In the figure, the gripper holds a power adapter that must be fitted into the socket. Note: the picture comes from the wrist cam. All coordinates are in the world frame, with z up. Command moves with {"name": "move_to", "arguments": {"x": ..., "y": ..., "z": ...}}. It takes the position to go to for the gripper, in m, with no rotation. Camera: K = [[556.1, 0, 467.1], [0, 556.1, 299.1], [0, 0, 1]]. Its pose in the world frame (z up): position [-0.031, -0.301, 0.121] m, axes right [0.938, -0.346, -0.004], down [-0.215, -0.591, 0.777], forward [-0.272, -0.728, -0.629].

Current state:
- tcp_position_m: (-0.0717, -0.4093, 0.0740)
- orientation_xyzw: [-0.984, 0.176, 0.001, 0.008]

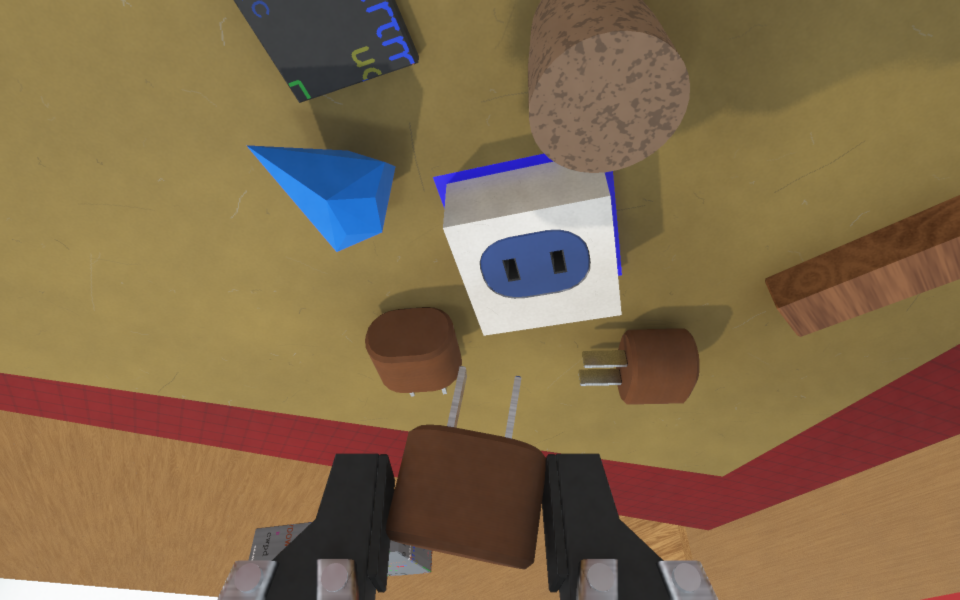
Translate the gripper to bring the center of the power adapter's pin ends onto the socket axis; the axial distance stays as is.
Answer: {"name": "move_to", "arguments": {"x": -0.0594, "y": -0.4106, "z": 0.0740}}
